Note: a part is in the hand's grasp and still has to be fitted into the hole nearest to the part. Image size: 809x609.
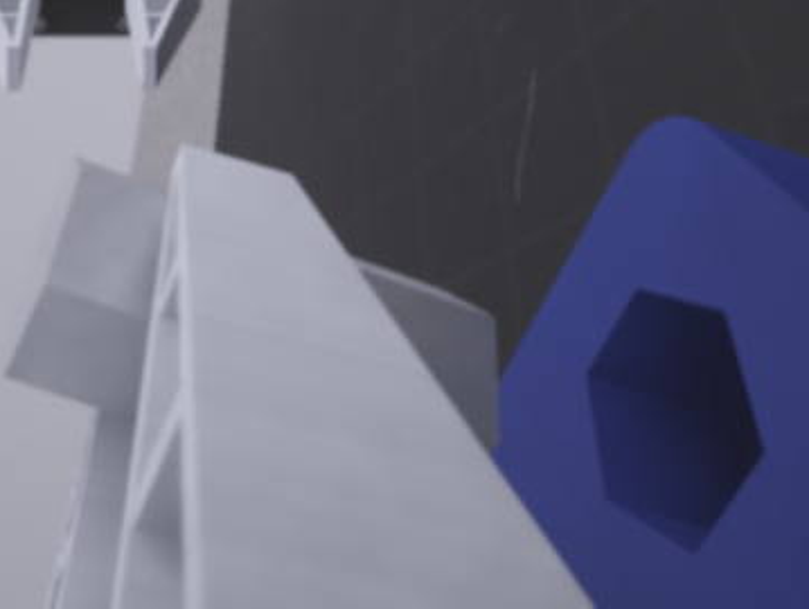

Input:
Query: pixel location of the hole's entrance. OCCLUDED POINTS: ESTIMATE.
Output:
[663, 408]
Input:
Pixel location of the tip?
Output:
[441, 397]
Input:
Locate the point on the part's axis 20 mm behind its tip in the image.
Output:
[282, 341]
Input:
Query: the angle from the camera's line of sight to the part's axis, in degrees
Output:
60°
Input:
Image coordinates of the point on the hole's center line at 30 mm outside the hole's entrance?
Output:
[430, 335]
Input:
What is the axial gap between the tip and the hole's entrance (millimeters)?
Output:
26.6 mm
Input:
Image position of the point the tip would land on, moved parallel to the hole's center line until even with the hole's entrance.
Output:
[648, 460]
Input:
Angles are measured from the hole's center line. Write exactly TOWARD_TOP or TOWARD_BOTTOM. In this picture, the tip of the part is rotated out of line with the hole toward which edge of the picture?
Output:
TOWARD_BOTTOM
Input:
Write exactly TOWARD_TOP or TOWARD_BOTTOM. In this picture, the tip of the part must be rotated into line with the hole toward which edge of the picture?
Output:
TOWARD_TOP
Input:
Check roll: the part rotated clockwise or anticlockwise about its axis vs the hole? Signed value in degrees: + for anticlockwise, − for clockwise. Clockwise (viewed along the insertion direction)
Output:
-3
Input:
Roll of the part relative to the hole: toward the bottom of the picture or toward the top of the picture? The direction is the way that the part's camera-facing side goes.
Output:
Down
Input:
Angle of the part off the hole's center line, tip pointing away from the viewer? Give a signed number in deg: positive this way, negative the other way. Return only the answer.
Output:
1
